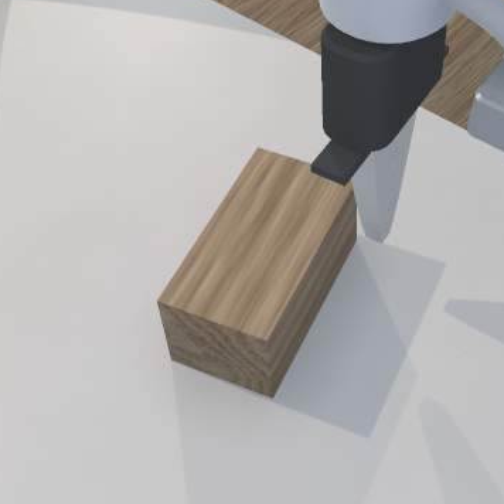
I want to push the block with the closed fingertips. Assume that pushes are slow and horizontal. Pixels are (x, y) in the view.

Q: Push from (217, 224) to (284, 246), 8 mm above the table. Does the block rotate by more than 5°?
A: Yes.
